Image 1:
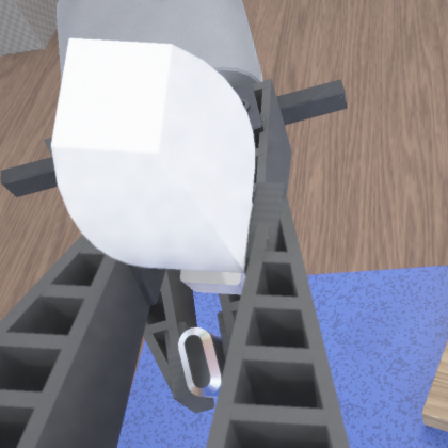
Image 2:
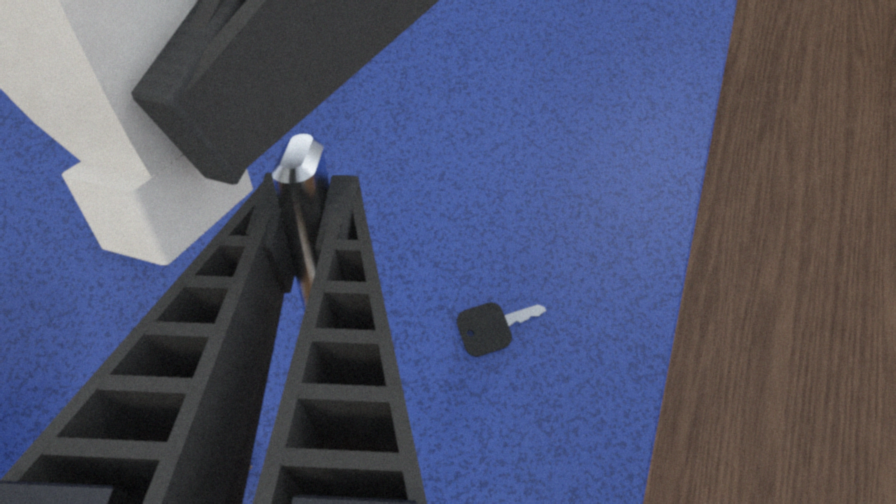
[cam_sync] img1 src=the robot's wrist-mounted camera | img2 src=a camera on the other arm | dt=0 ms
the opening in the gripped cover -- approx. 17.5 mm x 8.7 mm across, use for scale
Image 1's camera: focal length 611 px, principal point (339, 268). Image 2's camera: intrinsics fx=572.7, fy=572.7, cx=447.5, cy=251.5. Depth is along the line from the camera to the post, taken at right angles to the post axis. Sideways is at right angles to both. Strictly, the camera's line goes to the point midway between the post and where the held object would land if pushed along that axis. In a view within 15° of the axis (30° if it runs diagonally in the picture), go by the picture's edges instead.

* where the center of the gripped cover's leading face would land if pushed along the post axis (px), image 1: (226, 251)
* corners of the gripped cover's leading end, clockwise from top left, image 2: (99, 249), (194, 176), (255, 189), (166, 267)
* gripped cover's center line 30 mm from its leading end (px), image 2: (108, 37)
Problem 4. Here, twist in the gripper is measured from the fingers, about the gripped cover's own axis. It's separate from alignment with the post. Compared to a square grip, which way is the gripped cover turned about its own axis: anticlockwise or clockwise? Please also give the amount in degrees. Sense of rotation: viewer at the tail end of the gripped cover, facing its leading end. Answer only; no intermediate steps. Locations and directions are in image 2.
0°
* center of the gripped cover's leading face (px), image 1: (225, 249)
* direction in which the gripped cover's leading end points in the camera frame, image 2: [0.03, 0.77, 0.64]
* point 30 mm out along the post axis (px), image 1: (157, 351)
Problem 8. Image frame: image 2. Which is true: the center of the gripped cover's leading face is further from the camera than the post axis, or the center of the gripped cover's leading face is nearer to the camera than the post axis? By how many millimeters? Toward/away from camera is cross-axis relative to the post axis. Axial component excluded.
nearer, 16.9 mm
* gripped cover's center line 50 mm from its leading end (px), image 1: (174, 179)
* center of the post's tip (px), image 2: (296, 150)
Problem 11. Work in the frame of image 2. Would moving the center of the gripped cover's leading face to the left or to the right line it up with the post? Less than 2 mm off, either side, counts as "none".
right
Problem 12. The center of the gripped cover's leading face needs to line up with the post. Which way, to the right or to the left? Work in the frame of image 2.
right
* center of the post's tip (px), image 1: (197, 361)
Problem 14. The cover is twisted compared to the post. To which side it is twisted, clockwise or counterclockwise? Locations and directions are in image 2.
Clockwise
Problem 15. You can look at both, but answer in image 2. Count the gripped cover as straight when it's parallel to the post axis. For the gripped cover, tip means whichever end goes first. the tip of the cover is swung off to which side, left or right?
right
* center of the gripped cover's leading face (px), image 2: (182, 217)
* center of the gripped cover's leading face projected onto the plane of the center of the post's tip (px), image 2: (185, 225)
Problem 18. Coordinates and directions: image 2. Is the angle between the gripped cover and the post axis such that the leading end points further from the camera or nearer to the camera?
nearer
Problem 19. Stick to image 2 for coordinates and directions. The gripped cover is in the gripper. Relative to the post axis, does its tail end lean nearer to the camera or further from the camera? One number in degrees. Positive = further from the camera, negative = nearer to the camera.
2
